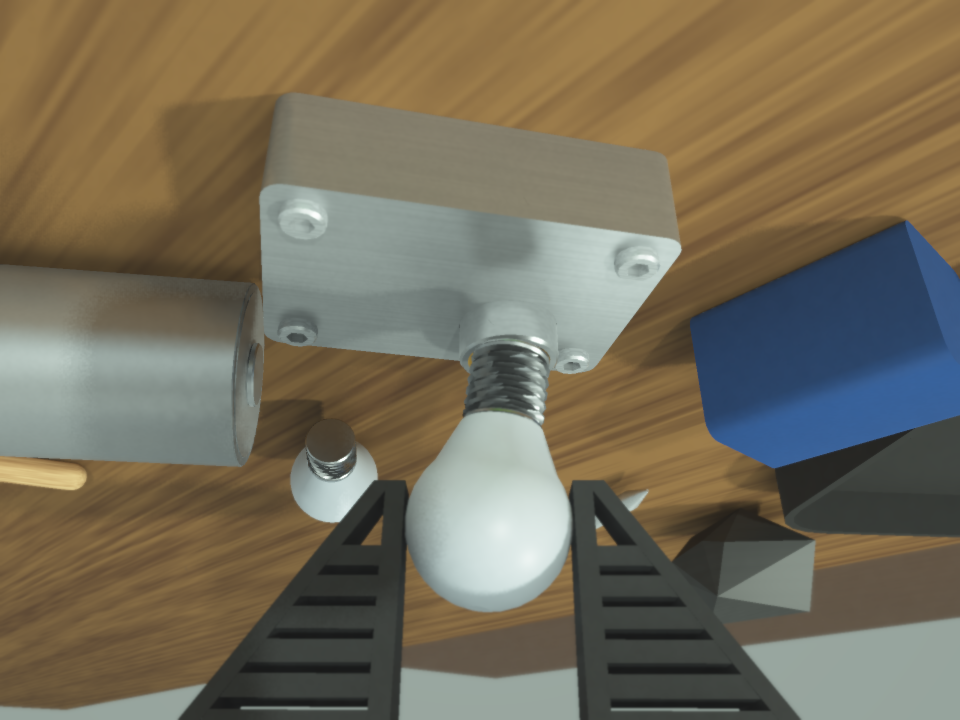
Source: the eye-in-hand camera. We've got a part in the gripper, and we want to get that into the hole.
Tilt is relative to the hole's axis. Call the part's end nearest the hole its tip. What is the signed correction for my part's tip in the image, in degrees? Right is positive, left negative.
-8.2°
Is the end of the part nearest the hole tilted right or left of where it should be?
right
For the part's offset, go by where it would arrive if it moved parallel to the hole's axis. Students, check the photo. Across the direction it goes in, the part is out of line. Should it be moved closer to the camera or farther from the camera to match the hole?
Farther
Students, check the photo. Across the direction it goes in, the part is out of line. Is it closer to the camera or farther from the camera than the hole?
Closer
